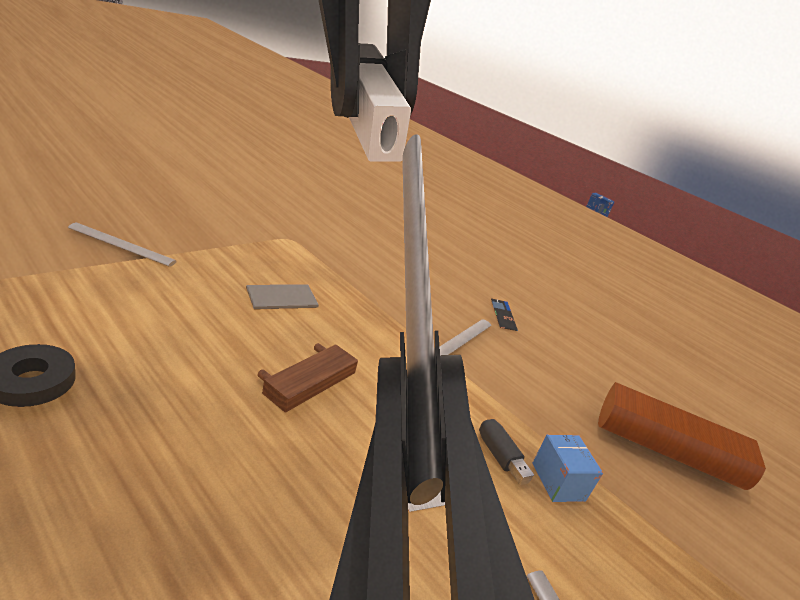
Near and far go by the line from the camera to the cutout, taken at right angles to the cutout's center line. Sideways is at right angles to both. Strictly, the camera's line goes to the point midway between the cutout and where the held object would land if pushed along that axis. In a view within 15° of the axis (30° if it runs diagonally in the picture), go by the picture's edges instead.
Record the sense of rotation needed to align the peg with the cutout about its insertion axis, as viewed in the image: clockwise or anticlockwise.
anticlockwise

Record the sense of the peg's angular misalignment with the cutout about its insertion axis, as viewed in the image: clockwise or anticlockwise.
clockwise

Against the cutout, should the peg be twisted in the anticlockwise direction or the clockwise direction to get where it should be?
anticlockwise

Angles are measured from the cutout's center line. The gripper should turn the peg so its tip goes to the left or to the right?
So the tip goes to the left.

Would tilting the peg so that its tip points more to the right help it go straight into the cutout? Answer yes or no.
no

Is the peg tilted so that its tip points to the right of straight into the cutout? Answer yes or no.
yes

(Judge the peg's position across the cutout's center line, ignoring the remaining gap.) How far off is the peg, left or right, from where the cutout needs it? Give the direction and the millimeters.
3.0 mm right

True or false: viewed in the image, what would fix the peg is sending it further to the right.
False

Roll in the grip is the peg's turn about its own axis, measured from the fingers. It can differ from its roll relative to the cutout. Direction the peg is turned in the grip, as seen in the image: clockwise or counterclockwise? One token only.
clockwise

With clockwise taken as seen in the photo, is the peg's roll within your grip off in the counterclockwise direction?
No

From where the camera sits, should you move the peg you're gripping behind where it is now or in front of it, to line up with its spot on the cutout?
Behind

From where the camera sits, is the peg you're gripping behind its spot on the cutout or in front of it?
In front

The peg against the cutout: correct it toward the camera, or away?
away
